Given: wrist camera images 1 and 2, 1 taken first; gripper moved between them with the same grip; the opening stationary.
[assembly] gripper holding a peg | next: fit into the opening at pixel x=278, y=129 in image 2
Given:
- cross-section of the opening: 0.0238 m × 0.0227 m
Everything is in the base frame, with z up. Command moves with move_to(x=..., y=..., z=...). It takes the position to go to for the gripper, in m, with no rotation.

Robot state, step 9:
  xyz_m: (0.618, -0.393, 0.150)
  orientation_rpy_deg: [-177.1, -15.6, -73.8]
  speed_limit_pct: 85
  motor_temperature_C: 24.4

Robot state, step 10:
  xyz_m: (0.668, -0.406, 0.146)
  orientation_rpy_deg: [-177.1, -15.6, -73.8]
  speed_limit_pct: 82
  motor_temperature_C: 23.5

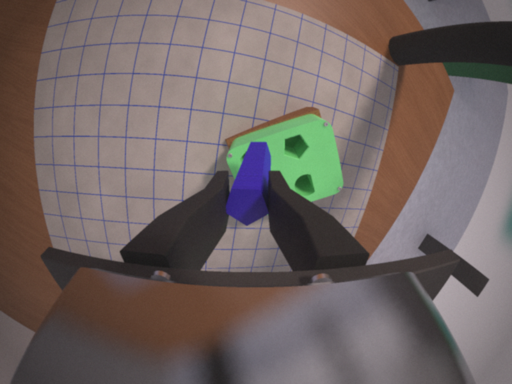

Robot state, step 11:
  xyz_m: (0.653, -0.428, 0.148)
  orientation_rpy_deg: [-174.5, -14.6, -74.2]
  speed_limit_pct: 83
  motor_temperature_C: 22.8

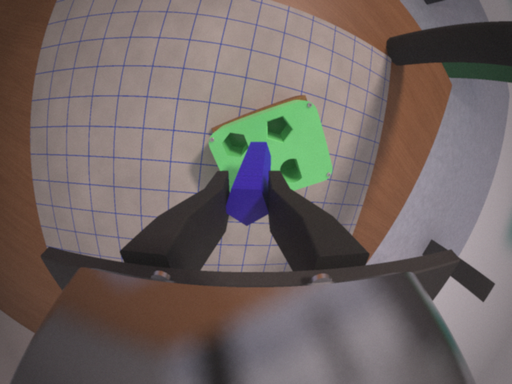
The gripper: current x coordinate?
0.653

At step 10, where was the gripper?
(0.668, -0.406, 0.146)

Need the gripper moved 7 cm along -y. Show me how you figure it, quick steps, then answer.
Now at (0.653, -0.428, 0.148)
Move by (0.000, -0.070, 0.000)
x: 0.653 + 0.000 = 0.653
y: -0.428 - 0.070 = -0.498
z: 0.148 + 0.000 = 0.148
Answer: move_to(x=0.653, y=-0.498, z=0.148)
